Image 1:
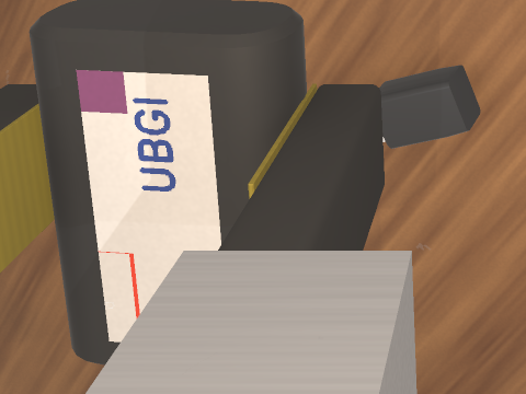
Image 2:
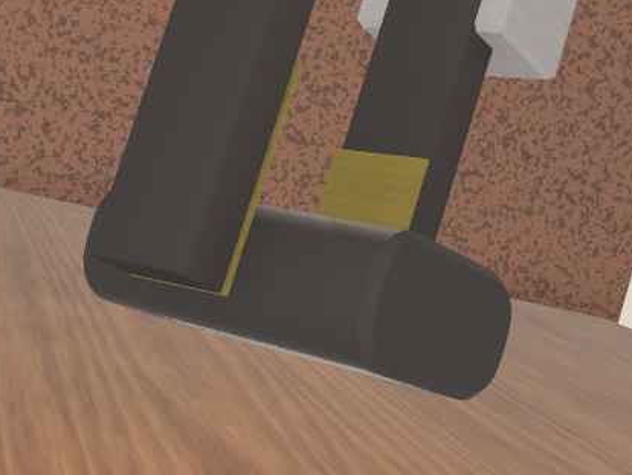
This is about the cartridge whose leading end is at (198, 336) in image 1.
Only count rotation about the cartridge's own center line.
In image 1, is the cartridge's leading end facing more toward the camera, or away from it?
Away
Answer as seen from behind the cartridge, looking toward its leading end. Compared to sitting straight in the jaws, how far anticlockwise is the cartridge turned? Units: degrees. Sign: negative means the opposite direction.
-4
